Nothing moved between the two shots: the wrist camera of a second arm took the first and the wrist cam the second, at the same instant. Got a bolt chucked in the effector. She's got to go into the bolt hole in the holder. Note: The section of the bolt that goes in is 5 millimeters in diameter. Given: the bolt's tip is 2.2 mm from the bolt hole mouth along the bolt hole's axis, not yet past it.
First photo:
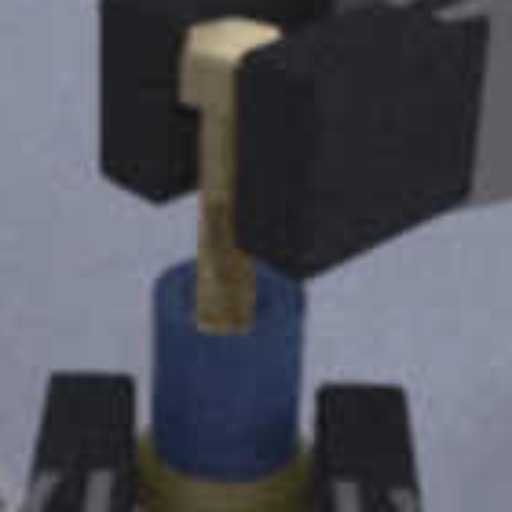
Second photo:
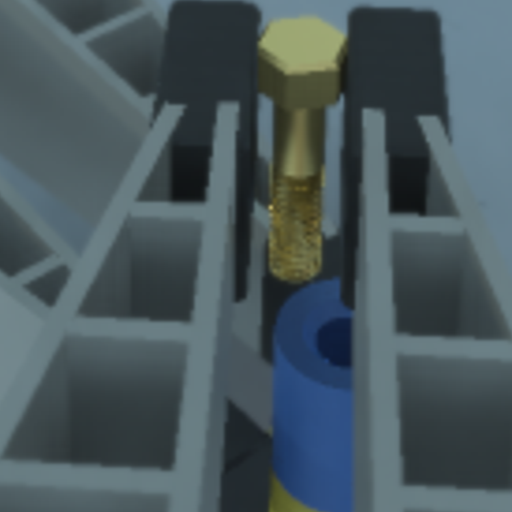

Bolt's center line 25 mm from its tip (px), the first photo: (234, 46)
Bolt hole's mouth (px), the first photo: (229, 292)
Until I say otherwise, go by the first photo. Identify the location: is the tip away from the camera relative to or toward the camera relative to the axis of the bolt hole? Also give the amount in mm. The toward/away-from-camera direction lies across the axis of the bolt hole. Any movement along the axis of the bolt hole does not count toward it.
Toward, 8.0 mm
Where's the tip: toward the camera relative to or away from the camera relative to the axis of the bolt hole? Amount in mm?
Toward, 8.0 mm
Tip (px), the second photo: (294, 264)
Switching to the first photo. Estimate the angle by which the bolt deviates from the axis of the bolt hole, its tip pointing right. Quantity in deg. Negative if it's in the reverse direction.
0
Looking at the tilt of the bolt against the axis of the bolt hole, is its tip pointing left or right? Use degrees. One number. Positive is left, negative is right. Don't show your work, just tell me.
0
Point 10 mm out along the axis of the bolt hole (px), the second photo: (356, 248)
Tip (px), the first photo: (223, 320)
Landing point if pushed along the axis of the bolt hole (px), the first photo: (223, 342)
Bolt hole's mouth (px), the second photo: (350, 332)
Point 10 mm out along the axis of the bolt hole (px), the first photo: (232, 193)
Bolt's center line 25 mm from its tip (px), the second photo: (302, 46)
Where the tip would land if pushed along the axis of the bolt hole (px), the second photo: (293, 282)
